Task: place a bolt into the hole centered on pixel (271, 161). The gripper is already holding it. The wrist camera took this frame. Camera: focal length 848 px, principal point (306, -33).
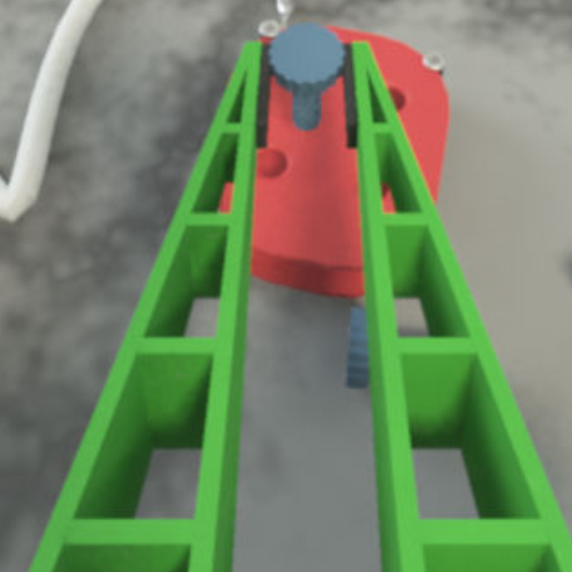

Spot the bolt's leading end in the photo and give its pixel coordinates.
(306, 119)

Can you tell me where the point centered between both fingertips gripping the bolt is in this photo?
(306, 54)

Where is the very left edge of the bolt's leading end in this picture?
(292, 120)

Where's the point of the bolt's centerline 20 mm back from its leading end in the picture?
(306, 63)

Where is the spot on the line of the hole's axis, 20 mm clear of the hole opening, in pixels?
(268, 110)

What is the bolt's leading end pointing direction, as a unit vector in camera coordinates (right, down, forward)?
[0.00, 0.67, 0.74]

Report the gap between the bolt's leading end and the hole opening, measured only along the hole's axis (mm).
11 mm

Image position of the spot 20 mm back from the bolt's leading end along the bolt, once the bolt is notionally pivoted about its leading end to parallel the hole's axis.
(306, 63)

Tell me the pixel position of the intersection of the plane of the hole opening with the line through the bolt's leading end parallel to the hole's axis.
(306, 147)

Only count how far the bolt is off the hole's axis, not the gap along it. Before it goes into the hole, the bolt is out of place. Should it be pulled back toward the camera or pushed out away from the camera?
Pulled back

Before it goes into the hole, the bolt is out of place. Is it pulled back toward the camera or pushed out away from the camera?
Pushed out

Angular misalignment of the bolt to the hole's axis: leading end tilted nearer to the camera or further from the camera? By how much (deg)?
0 degrees

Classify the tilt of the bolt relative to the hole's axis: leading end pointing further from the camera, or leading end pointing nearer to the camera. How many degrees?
0 degrees

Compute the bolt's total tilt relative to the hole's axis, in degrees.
0 degrees
